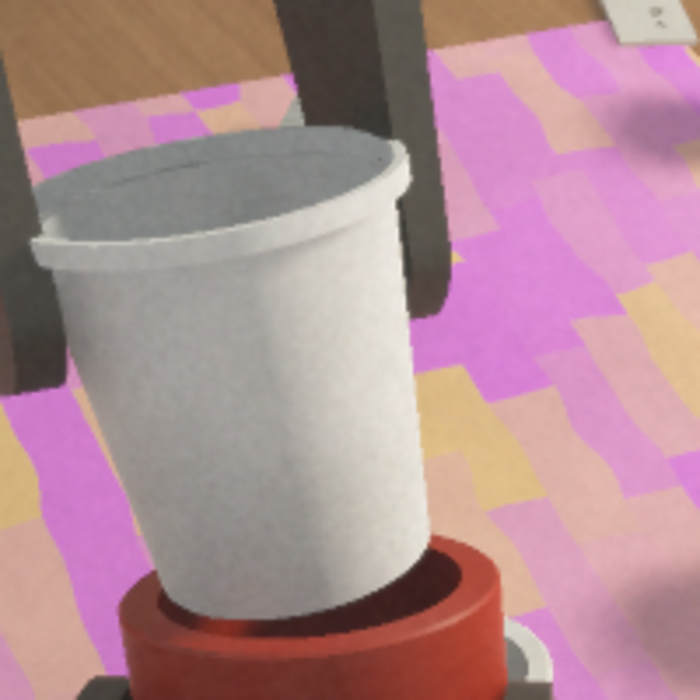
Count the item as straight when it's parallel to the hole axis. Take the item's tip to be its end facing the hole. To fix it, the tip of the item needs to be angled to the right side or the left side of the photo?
It needs to be angled to the left side.

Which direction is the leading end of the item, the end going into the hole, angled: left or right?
right

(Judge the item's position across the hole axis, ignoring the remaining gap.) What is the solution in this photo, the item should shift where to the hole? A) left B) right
B

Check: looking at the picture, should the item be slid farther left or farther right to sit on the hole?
Farther right

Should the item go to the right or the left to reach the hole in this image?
The right

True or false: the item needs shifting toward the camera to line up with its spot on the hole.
True

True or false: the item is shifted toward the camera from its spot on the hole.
False

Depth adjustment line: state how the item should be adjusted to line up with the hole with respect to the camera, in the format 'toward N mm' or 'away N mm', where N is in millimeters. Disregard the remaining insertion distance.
toward 3.0 mm

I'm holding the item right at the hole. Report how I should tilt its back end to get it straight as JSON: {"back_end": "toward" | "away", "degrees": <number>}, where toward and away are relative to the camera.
{"back_end": "away", "degrees": 8.4}

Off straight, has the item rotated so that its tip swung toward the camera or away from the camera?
Away from the camera
